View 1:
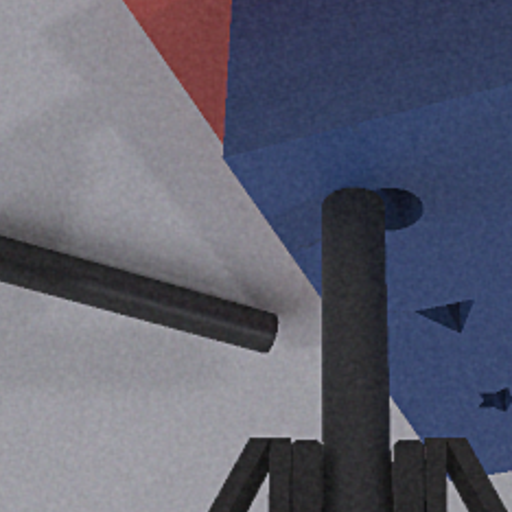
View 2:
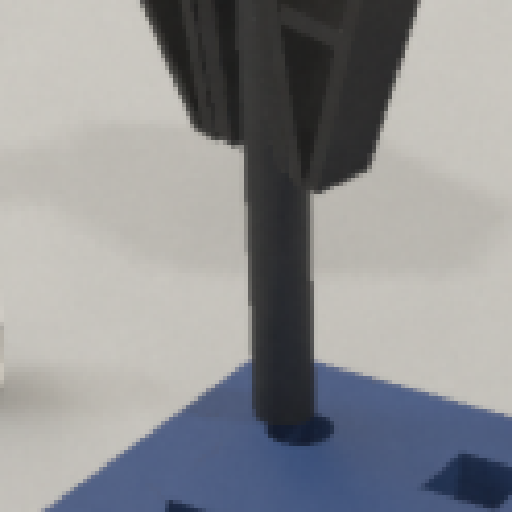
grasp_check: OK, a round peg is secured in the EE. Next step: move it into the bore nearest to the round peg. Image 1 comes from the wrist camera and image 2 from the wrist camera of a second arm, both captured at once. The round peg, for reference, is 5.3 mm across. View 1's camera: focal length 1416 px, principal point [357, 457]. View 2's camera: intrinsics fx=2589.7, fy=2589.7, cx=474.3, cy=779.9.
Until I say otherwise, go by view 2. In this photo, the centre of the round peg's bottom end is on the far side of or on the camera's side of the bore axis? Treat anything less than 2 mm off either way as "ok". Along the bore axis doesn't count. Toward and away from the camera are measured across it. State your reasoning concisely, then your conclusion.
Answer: View 2: tip at [284, 410], bore at [300, 428]
View 1: tip at [353, 206], bore at [389, 209]
Let g be the gap along the axis, d the offset away from view 2's camera, and s the offset to the right in view 2
s ≈ -1.3 mm
In view 2 it looks 1.6 mm out along the axis: 0.88 g + 0.48 d = 1.6
In view 1 it looks -0.3 mm out along the axis: 0.79 g - 0.38 d - 0.49 s = -0.3
Solving: g = 0.2 mm, d = 2.9 mm
Final answer: Far side
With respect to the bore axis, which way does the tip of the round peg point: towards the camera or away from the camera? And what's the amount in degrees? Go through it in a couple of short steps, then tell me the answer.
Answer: If it were straight, the round peg would be seen about 62° from end-on
It's seen about 61° from end-on
Its rear end leans 62 - 61 = 1° towards the camera, so its tip points away from the camera
Final answer: Away, 1°
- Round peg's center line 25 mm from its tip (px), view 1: [356, 471]
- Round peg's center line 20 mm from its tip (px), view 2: [277, 190]
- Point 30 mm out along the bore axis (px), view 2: [293, 83]
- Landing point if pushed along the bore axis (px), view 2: [284, 412]
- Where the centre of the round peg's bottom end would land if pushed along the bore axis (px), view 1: [353, 204]
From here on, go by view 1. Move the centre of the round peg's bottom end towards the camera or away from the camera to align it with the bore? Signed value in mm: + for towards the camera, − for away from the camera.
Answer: -0.7
